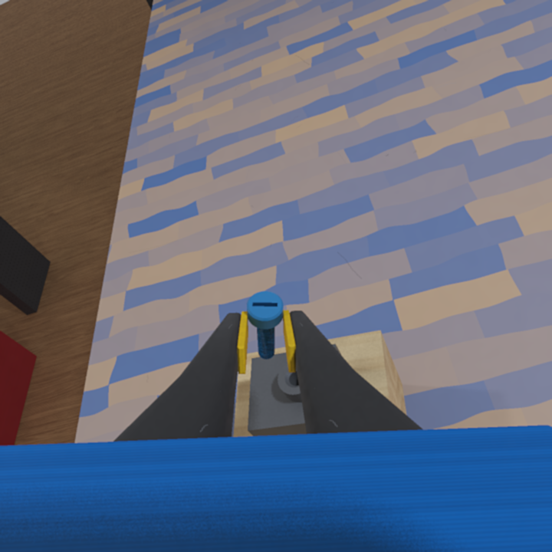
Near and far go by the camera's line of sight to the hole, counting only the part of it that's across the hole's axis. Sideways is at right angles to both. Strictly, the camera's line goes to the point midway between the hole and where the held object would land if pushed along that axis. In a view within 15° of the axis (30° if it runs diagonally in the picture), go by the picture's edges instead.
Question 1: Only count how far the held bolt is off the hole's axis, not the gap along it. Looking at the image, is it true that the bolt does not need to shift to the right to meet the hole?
No
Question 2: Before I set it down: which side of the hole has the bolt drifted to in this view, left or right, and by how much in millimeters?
Left, 3 millimeters
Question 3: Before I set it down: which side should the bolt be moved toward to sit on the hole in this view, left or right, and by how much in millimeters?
Right, 3 millimeters
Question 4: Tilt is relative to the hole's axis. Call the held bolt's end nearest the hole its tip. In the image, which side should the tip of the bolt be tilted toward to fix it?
Right
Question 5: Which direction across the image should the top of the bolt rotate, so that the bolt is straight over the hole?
Left
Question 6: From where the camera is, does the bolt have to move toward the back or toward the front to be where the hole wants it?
back
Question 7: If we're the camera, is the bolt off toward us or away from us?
toward us
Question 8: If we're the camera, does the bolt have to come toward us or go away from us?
away from us
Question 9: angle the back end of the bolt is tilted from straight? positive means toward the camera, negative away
+11°
